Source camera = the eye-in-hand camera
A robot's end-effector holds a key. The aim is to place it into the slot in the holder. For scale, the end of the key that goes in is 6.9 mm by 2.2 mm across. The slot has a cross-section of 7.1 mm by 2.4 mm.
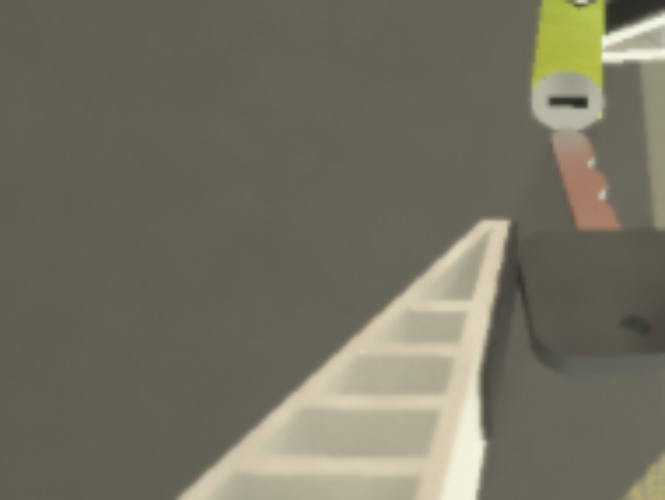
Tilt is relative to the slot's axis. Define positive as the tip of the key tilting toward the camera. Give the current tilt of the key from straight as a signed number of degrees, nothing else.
-6

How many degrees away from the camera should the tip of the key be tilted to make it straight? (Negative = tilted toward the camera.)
-6°

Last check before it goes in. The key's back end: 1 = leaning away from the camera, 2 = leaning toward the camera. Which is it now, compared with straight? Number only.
2

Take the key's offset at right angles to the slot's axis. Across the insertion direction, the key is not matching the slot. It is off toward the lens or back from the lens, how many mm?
Back from the lens, 2 mm.

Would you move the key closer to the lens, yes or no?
Yes

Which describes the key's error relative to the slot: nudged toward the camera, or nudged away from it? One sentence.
It's nudged away from the camera.

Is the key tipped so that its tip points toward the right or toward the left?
Its tip points toward the left.

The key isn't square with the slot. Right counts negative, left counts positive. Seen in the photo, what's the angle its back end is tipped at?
-12°
